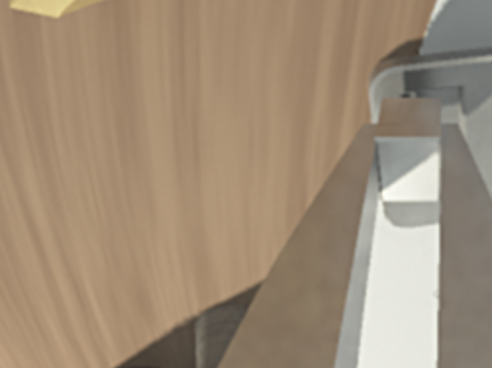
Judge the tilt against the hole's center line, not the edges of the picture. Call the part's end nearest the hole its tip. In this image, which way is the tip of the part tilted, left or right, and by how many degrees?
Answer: Right, 11 degrees
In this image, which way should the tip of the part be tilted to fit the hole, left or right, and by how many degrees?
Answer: Left, 11 degrees
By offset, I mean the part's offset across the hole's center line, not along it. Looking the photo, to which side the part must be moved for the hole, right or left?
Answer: Right
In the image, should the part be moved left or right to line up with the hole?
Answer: Right
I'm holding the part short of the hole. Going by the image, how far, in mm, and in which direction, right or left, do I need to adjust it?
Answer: 7 mm, right
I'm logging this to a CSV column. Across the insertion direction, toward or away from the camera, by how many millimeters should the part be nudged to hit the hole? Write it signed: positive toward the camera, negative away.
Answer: -7
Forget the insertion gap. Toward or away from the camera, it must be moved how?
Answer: Away from the camera
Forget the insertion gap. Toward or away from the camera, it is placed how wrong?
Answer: Too much toward the camera
